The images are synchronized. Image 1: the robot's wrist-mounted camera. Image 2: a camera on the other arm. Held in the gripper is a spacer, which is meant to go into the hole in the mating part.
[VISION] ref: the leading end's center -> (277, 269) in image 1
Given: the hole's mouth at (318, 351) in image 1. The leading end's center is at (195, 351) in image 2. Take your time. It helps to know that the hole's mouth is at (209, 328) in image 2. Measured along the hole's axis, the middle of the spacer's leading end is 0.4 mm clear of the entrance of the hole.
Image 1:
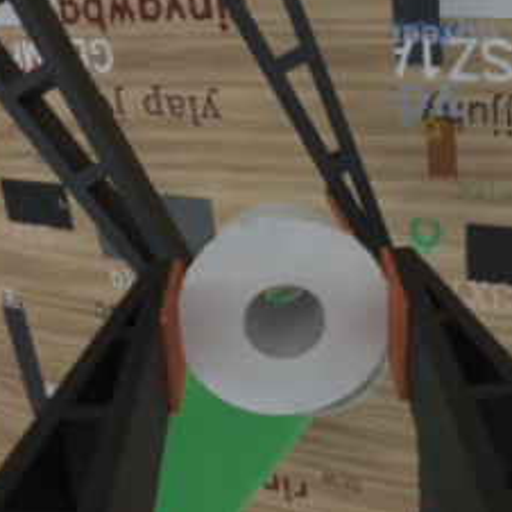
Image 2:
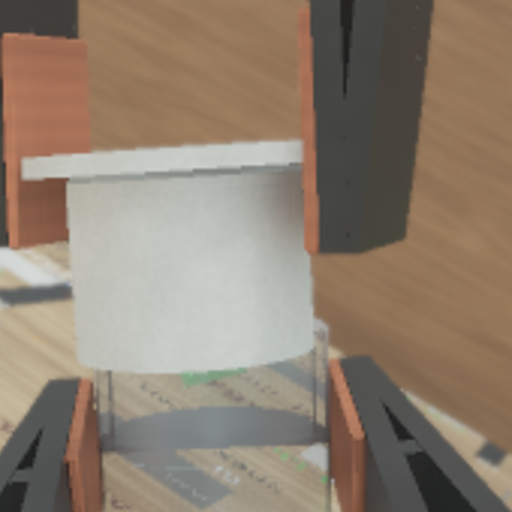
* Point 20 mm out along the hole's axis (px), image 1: (327, 411)
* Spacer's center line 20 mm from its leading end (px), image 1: (284, 321)
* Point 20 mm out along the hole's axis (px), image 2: (202, 153)
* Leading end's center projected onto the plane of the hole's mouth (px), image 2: (196, 354)
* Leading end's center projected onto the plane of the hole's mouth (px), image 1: (277, 268)

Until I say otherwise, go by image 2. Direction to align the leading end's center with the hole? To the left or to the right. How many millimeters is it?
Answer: Right, 1.6 mm

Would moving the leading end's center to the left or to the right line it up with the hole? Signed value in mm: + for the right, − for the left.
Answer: +1.6

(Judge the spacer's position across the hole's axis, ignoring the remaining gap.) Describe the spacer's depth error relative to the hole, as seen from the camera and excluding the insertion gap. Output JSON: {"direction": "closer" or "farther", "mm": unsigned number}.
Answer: {"direction": "closer", "mm": 17.4}

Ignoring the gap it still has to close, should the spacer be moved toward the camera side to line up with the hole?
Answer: No

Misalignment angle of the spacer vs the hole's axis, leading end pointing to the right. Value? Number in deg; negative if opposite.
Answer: +1
